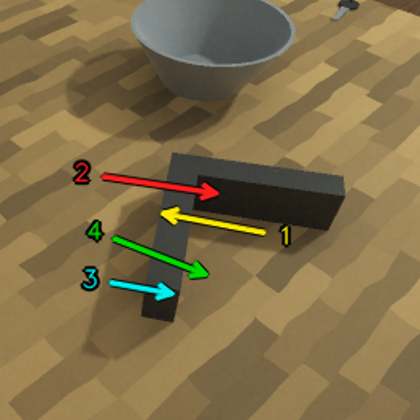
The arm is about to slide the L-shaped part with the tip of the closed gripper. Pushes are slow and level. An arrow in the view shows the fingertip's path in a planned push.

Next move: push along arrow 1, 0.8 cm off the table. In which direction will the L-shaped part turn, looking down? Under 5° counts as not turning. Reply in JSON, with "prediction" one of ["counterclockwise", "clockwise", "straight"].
{"prediction": "straight"}
